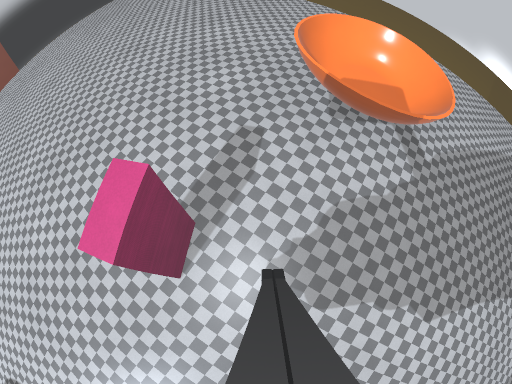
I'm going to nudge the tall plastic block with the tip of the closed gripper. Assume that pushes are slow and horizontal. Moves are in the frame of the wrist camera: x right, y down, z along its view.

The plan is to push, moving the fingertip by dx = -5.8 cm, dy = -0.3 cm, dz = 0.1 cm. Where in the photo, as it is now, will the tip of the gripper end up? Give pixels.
(170, 266)

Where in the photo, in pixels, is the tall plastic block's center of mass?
(151, 232)

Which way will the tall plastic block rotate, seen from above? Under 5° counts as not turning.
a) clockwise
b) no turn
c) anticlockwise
a

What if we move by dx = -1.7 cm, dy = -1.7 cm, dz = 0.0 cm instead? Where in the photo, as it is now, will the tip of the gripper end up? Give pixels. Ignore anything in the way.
(239, 246)

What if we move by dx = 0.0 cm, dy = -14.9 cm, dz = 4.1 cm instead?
(267, 59)

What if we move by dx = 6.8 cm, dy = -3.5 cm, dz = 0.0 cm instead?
(387, 209)

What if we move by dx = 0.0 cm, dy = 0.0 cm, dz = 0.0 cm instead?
(272, 275)

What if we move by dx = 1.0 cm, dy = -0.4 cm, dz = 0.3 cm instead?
(289, 266)
